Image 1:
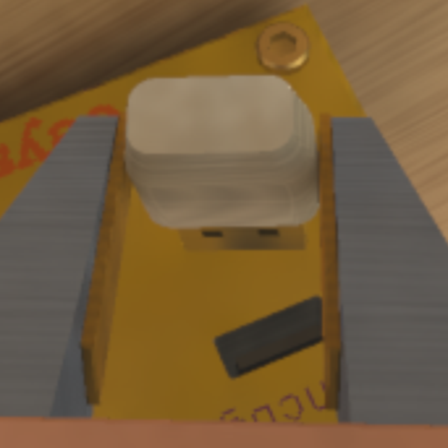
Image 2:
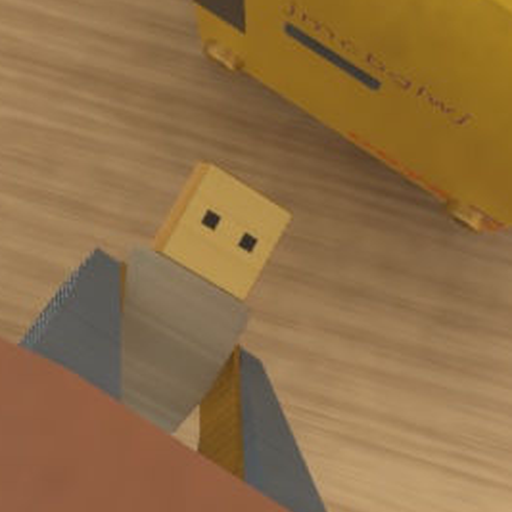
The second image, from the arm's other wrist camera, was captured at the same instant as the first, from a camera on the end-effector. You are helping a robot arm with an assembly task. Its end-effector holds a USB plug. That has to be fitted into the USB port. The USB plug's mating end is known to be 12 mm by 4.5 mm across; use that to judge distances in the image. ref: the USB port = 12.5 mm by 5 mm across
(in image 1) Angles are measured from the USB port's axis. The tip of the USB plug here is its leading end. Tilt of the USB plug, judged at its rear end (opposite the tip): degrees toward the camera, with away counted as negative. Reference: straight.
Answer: 4°

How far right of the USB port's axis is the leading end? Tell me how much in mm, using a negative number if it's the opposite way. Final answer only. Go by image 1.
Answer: -2

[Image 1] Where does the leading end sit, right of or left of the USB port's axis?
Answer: left

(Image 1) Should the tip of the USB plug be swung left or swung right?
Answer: It should be swung left.

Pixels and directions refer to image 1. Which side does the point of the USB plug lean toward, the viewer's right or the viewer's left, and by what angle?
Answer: The viewer's right, 4°

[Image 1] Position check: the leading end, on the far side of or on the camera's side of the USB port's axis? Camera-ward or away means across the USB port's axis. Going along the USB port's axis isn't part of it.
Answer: far side

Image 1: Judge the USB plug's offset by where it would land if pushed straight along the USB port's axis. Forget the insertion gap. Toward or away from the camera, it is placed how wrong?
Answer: Too far away from the camera

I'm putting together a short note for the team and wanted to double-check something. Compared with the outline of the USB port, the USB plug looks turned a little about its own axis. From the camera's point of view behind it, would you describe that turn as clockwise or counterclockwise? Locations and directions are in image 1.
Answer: Clockwise

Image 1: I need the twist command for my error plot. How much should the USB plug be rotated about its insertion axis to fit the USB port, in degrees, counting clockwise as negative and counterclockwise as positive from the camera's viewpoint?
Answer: 24°
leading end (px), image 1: (246, 228)
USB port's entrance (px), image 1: (275, 336)
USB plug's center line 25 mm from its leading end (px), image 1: (216, 134)
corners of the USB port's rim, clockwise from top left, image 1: (211, 338), (319, 293), (339, 334), (230, 380)
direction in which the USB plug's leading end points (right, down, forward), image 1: [0.14, 0.40, 0.91]
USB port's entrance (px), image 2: (331, 56)
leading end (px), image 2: (246, 186)
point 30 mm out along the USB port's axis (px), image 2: (177, 282)
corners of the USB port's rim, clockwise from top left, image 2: (284, 19), (382, 83), (376, 92), (283, 31)
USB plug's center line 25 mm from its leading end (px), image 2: (140, 374)
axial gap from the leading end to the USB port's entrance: 16 mm
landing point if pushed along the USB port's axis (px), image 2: (327, 69)
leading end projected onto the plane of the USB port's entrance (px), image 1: (252, 287)

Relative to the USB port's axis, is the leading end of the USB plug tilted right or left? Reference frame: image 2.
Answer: left

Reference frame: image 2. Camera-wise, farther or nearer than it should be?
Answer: Farther
